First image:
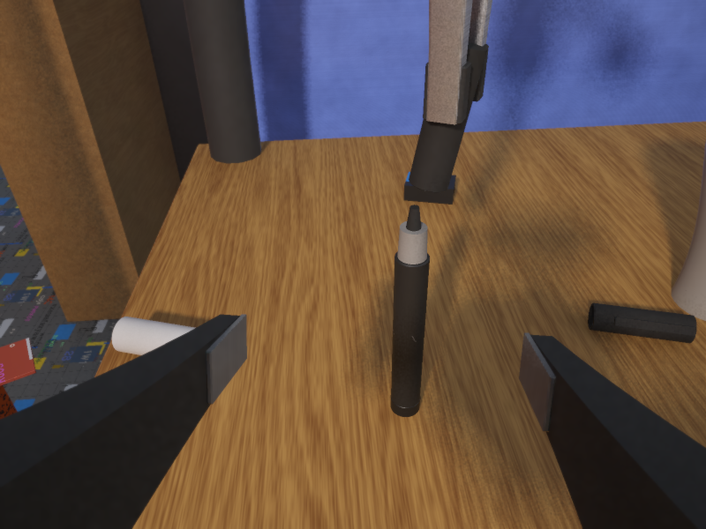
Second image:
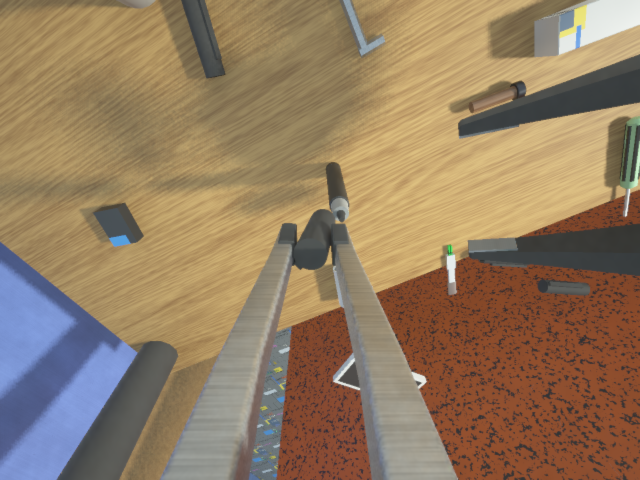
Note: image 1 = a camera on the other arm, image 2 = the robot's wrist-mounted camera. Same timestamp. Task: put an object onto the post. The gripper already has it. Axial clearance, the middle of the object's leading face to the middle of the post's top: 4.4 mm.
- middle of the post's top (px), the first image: [414, 207]
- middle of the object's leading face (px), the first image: [428, 184]
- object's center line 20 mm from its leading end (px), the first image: [440, 136]
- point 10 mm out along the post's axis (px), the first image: [415, 183]
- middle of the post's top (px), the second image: [341, 219]
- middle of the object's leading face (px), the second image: [323, 221]
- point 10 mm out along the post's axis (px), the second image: [343, 226]
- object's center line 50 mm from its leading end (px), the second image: [311, 251]
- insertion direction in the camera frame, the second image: [-0.01, -0.49, 0.87]
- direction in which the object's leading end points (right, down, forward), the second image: [0.12, -0.35, 0.93]
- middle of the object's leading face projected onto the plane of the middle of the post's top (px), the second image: [322, 218]
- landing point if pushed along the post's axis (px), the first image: [427, 193]
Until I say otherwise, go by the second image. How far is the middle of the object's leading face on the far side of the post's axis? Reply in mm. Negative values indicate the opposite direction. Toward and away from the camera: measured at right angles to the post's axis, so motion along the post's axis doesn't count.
-2.8
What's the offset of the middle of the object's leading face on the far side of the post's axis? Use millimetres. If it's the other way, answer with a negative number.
-2.8
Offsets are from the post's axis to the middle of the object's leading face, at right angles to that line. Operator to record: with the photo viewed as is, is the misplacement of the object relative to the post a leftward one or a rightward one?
Leftward
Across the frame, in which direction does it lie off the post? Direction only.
left
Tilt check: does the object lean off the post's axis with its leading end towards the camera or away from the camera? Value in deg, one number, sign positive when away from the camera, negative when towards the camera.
10
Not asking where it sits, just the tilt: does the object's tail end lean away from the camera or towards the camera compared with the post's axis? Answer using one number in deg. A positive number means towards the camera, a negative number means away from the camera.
10
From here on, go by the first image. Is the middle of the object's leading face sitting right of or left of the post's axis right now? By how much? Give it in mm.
right, 4.8 mm
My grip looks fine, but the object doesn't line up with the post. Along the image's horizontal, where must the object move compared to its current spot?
To the left of it.
